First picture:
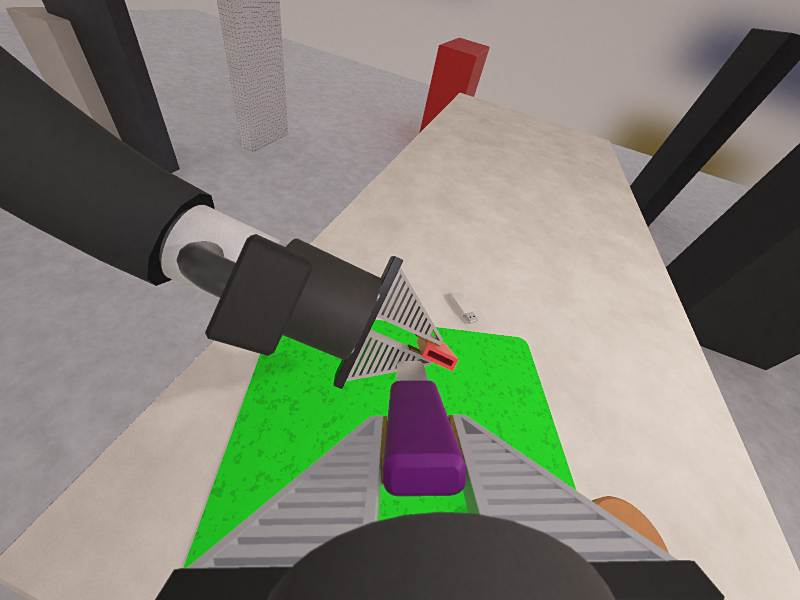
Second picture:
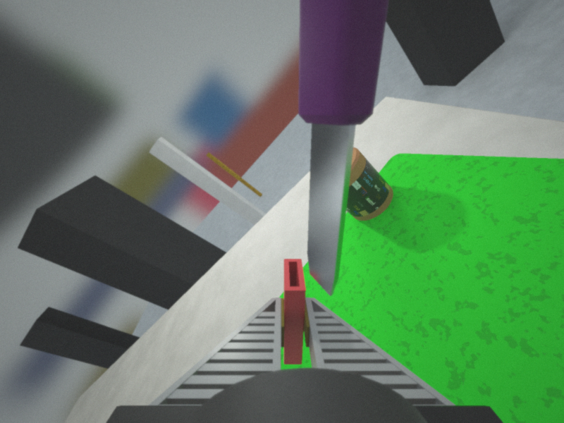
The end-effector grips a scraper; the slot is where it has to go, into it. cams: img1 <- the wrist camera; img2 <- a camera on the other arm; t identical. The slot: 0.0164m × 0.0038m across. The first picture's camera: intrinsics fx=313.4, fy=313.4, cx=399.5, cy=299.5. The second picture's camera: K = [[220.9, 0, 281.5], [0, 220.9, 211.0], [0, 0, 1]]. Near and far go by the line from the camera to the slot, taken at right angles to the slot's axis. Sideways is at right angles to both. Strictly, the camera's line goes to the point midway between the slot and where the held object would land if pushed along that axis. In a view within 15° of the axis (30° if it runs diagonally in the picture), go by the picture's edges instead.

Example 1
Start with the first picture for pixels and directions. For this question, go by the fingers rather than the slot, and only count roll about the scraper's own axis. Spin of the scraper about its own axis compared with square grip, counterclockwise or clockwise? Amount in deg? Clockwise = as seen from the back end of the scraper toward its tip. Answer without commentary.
0°
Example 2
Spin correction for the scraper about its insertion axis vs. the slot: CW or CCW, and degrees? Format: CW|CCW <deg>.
CW 27
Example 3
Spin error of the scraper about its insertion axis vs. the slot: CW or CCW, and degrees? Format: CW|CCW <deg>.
CCW 27
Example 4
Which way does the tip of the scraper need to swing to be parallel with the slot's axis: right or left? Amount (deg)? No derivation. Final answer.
1° left
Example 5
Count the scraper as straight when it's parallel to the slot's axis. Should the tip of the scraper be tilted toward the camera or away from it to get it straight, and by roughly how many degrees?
Toward the camera, 3°
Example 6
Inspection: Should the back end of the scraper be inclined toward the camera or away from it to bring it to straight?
The back end should be inclined 3° away from the camera.
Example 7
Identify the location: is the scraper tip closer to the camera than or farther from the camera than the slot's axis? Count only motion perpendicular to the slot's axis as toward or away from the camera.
Closer
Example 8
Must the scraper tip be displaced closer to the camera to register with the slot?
No
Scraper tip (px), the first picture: [409, 361]
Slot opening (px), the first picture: [440, 358]
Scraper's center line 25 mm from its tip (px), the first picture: [411, 374]
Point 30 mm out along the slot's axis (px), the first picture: [449, 374]
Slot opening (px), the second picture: [293, 273]
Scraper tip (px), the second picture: [320, 284]
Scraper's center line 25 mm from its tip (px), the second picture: [325, 215]
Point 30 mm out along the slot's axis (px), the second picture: [295, 205]
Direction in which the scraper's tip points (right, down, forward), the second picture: [0.02, 0.91, 0.42]
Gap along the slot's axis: 8.8 mm
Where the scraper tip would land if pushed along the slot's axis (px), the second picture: [318, 304]
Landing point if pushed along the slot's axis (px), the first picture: [408, 357]
